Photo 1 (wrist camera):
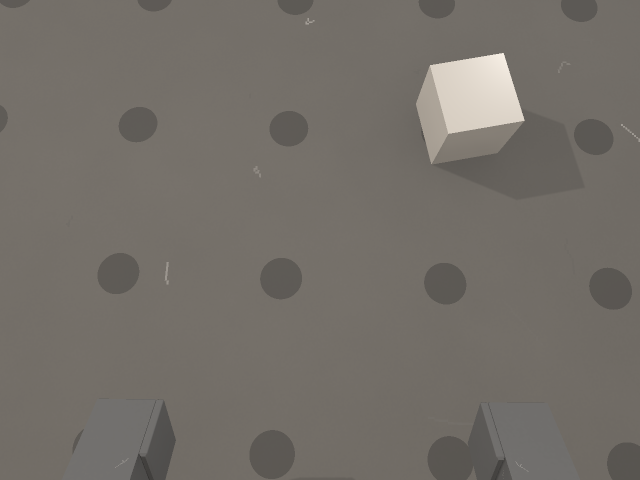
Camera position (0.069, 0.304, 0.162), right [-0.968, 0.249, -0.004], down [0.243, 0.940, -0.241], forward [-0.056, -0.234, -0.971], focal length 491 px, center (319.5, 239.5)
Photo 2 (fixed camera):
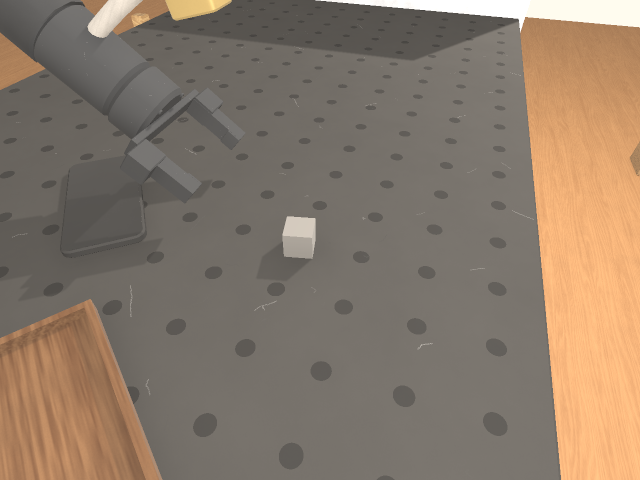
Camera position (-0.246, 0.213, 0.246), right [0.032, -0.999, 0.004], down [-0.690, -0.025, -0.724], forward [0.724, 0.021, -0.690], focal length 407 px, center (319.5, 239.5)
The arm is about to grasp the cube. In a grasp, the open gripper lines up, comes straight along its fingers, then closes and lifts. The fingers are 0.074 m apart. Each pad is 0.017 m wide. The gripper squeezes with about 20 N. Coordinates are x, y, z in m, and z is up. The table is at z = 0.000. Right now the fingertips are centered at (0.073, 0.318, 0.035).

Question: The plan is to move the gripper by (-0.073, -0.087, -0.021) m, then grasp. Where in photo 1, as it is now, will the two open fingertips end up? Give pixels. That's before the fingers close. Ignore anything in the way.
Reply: (356, 88) and (576, 90)

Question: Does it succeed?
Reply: Yes

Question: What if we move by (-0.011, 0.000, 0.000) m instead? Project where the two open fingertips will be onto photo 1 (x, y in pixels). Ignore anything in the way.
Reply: (216, 407) and (517, 410)
